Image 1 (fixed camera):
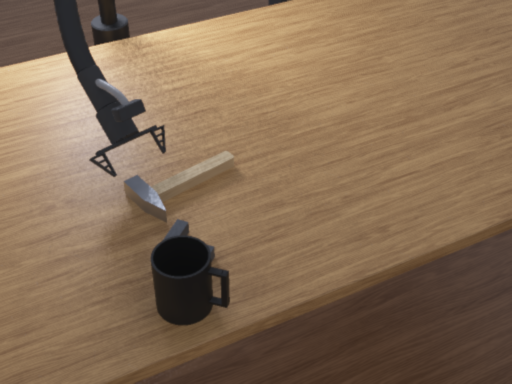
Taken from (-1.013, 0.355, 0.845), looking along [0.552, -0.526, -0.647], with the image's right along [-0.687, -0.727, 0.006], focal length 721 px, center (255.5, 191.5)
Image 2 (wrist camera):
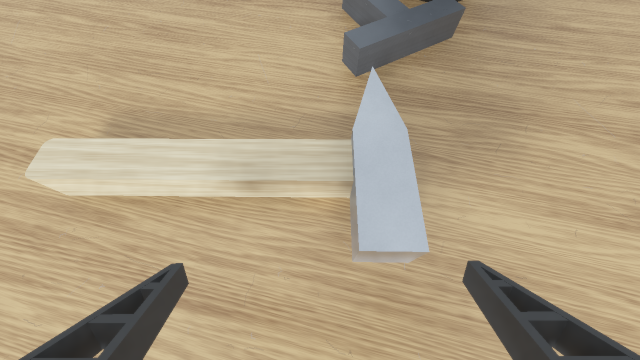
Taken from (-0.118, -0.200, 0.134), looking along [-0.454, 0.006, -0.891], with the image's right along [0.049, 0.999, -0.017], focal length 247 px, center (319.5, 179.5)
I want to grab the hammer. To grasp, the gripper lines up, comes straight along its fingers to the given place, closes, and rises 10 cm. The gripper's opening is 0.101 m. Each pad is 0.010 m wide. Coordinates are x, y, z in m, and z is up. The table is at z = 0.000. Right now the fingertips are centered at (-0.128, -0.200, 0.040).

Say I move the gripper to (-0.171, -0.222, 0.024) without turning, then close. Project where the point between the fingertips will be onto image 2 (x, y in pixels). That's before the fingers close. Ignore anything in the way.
(275, 187)

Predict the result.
A finger hits the hammer on the way in.
